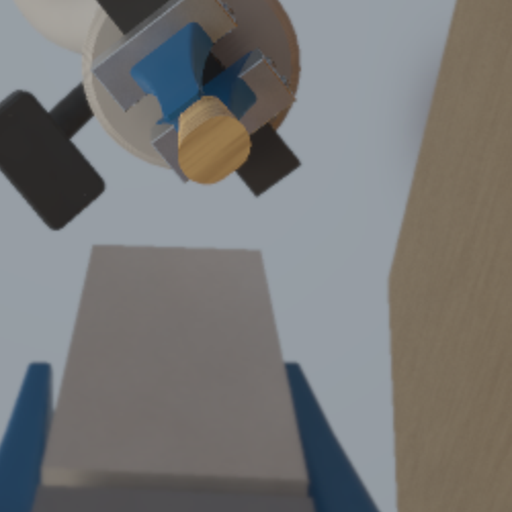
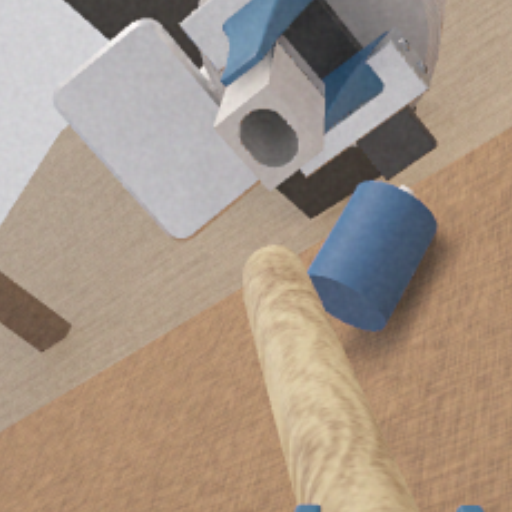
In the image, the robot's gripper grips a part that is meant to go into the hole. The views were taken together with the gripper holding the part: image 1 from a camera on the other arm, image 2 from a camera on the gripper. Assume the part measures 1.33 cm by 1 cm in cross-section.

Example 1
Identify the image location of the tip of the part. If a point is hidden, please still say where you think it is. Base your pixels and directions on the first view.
(214, 150)
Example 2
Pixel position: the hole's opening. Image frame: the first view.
(175, 310)
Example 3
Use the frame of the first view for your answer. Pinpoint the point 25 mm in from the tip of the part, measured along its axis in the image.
(209, 138)
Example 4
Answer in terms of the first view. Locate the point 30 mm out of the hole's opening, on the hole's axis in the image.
(176, 214)
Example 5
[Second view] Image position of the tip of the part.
(274, 284)
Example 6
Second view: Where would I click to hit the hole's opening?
(268, 138)
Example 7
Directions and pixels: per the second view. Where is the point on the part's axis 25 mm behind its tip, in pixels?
(294, 341)
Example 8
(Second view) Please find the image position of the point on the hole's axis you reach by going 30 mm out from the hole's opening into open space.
(260, 187)
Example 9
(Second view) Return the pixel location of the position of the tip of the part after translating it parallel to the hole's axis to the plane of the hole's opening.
(287, 161)
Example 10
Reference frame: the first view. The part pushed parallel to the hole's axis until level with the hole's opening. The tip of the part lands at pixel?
(232, 310)
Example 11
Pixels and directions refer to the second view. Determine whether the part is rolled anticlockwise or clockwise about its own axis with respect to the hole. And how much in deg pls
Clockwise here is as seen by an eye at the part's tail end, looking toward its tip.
39 deg clockwise
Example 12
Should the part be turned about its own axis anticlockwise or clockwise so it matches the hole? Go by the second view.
anticlockwise
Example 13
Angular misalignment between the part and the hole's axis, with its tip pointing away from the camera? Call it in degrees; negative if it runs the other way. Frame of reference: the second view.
8
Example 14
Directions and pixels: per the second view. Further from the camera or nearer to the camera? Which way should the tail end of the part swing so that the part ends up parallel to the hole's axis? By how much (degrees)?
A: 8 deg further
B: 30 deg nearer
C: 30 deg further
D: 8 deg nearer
A
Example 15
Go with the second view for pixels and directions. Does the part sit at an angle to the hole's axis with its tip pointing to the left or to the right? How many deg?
8 deg left
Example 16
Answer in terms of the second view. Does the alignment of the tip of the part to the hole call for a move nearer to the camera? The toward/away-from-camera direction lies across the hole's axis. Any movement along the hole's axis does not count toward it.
yes
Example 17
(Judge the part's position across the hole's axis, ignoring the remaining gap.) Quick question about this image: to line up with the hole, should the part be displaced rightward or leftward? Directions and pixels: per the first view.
It should be displaced leftward.
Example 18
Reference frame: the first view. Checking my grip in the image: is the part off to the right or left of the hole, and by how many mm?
Right, 6.5 mm
